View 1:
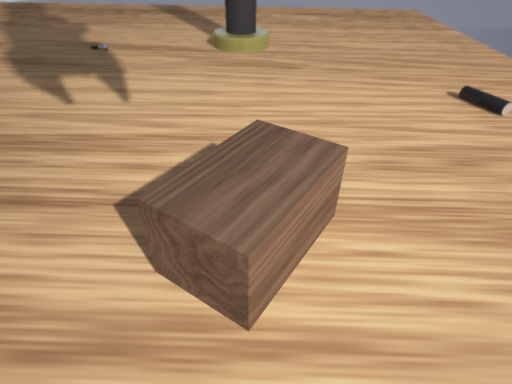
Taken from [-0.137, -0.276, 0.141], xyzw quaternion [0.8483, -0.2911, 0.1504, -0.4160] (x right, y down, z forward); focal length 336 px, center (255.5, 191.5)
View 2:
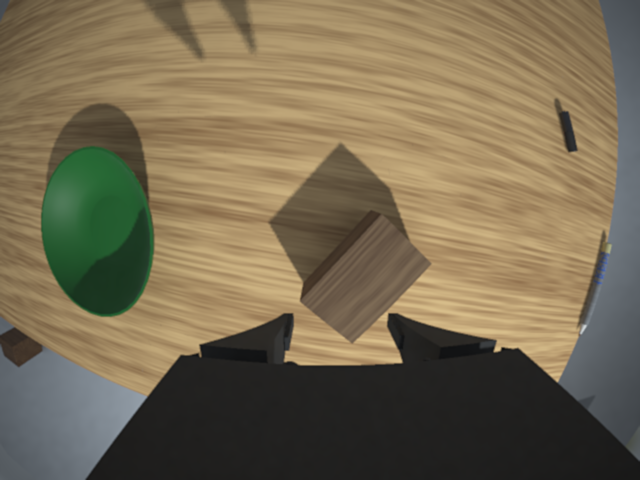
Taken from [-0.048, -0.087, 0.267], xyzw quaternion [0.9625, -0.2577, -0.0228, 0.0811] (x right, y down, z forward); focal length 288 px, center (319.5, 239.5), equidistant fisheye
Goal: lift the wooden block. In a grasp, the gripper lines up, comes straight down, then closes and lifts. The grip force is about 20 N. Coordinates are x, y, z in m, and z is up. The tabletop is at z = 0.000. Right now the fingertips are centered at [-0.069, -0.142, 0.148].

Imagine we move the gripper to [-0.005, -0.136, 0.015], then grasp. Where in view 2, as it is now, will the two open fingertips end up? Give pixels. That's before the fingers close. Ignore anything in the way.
[365, 214] and [411, 215]

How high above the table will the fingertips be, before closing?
0.015 m

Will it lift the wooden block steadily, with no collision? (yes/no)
no
